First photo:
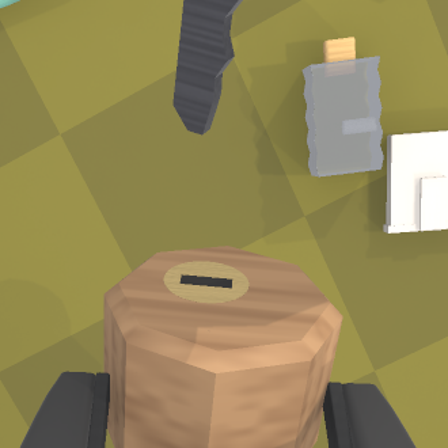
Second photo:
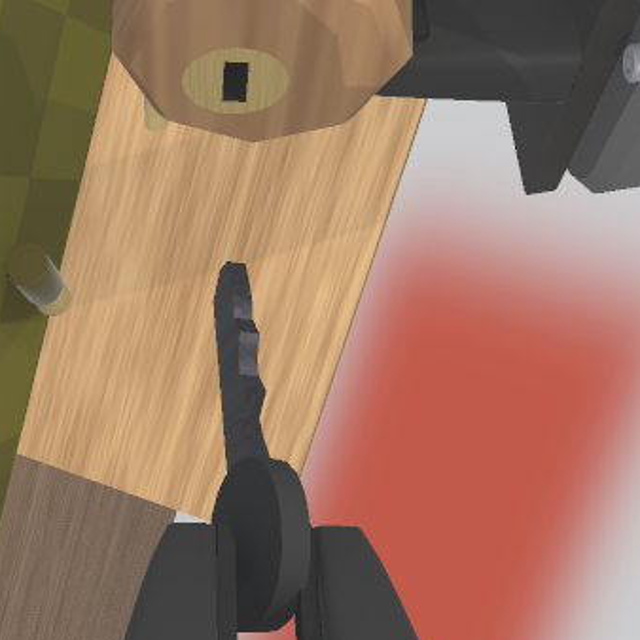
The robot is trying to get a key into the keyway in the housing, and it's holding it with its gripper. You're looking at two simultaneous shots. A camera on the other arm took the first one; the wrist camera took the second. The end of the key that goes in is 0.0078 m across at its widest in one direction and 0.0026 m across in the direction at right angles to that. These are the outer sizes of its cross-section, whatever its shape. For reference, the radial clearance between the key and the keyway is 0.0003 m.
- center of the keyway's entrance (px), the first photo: (206, 281)
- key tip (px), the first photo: (198, 129)
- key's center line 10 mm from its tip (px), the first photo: (208, 58)
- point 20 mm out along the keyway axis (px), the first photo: (217, 160)
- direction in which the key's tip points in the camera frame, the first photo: [-0.09, 0.73, 0.68]
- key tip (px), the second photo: (232, 267)
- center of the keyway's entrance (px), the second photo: (235, 82)
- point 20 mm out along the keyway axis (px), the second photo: (233, 225)
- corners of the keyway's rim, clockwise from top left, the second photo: (224, 61), (249, 62), (245, 101), (221, 101)
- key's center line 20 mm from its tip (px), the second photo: (245, 413)
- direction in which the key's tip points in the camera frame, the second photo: [-0.07, -0.97, 0.25]
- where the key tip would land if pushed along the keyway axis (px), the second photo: (234, 96)
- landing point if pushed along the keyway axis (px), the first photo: (187, 280)
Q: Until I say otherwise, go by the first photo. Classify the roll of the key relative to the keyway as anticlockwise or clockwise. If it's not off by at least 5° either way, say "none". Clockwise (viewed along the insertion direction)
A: clockwise
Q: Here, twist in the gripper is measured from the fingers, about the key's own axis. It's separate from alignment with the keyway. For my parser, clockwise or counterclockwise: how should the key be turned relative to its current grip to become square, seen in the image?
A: counterclockwise
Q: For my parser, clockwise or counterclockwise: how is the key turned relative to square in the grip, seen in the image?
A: clockwise
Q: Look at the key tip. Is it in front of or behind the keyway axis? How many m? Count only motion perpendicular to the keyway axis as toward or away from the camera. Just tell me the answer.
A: 0.0000 m
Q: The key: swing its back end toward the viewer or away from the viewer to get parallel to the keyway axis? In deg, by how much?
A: 5.1° away
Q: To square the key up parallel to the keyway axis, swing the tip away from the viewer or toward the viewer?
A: toward
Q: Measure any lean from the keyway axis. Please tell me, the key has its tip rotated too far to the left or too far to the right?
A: Too far to the left.
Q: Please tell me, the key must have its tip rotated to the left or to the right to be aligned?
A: To the right.
